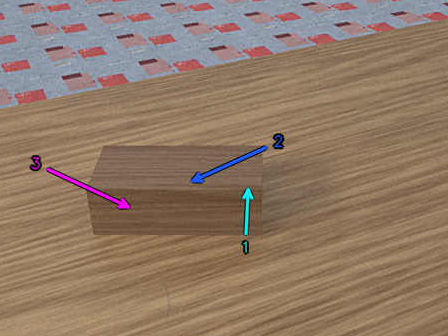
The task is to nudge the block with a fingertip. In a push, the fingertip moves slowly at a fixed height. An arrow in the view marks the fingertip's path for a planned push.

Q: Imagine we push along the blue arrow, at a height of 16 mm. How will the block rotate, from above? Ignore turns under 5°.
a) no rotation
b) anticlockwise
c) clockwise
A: c
